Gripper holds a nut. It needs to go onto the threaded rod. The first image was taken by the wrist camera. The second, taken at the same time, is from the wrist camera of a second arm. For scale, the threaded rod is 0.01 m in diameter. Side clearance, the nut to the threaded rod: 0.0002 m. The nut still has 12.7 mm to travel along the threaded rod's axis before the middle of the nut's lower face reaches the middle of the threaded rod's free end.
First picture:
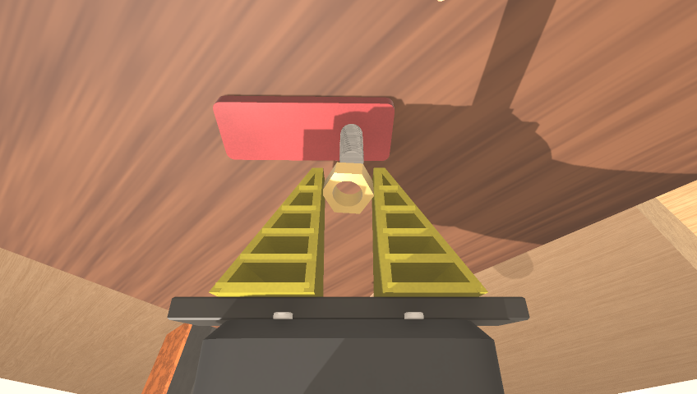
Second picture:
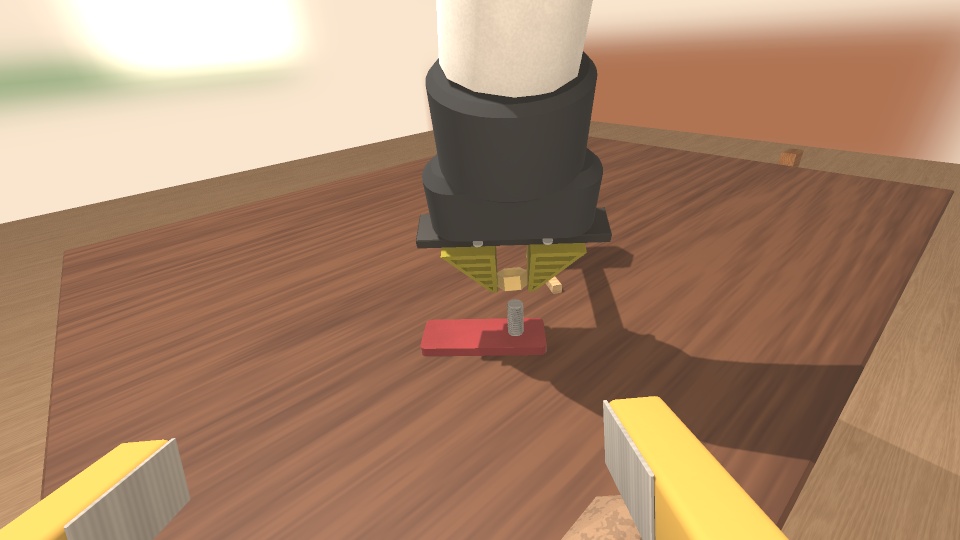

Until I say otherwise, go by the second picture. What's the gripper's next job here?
Tilt the nut's back end 5 degrees to the right and 11 degrees nearer to the camera, pivoting on its leading end. Move the nut 0.9 mm to the right. Then slide it straight on.
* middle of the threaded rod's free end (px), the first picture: [351, 161]
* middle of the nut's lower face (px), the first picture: [349, 182]
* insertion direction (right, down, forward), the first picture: [0.00, -0.68, 0.74]
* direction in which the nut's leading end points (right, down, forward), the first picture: [0.08, -0.53, 0.85]
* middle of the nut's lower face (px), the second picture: [513, 285]
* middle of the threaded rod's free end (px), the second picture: [515, 303]
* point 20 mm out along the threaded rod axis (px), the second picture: [514, 275]
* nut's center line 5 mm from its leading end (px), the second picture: [512, 277]
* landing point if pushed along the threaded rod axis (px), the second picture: [513, 303]
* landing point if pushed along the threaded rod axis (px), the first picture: [349, 161]
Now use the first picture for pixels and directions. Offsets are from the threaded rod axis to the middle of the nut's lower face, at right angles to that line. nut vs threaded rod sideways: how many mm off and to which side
0.9 mm, left
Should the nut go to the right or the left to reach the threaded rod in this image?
The right
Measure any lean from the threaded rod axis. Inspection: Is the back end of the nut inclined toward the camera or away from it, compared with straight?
The back end is inclined 11° toward the camera.
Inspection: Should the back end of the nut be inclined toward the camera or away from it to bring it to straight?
The back end should be inclined 11° away from the camera.
